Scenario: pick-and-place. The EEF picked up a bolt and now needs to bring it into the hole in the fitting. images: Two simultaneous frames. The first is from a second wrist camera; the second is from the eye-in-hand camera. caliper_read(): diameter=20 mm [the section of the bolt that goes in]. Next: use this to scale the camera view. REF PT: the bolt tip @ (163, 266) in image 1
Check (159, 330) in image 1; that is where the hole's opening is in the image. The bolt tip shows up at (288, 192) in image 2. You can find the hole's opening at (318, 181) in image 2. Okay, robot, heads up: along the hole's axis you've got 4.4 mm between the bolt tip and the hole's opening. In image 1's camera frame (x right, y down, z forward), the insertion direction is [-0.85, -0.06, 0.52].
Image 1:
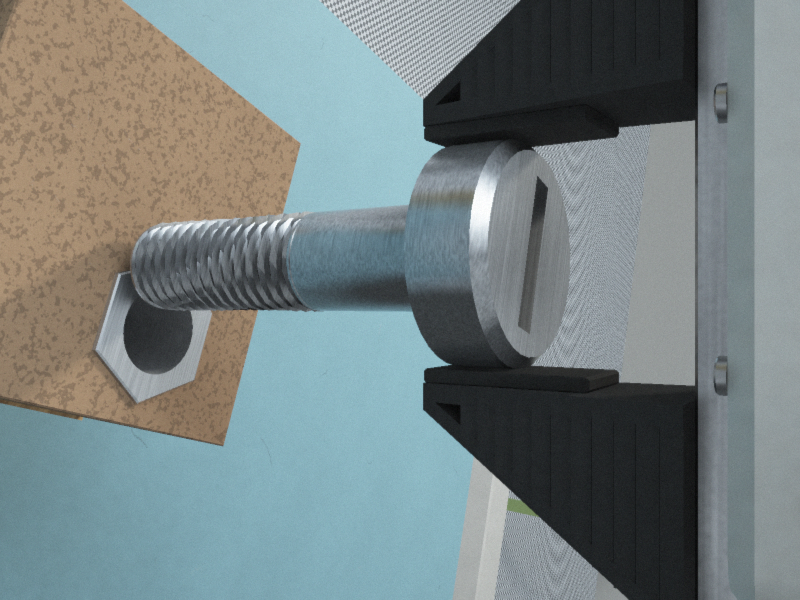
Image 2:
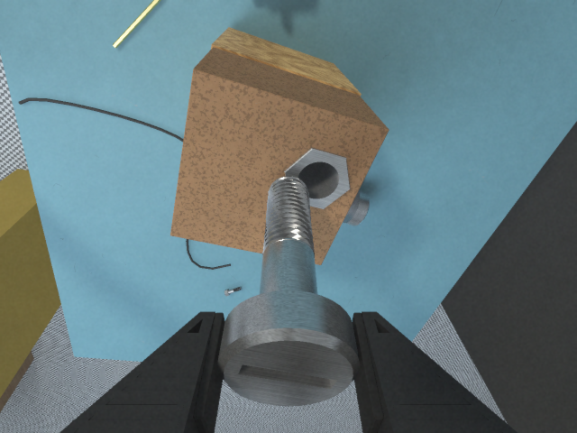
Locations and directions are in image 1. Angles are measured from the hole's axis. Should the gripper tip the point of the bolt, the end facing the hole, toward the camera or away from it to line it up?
Toward the camera
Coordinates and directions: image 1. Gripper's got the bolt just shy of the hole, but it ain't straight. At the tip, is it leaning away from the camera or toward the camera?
Away
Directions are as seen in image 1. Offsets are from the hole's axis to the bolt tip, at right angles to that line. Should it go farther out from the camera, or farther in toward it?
Farther out from the camera, 4 mm.
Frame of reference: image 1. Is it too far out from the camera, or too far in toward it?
Too far in toward the camera, 4 mm.
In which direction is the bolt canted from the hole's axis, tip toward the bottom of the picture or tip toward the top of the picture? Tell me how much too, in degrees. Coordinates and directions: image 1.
down, 3°
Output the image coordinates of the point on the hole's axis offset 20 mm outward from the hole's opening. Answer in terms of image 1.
(222, 337)
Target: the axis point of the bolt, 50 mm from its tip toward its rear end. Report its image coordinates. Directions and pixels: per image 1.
(338, 260)
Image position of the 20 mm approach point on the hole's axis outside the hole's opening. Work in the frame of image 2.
(324, 203)
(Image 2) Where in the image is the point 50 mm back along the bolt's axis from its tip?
(288, 267)
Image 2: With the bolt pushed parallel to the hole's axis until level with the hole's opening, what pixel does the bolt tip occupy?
(288, 188)
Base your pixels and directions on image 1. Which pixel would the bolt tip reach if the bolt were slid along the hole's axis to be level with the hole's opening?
(150, 266)
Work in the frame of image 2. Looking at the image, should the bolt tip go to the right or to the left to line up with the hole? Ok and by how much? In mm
right, 15 mm
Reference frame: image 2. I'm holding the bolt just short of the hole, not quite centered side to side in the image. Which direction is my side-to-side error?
Leftward.
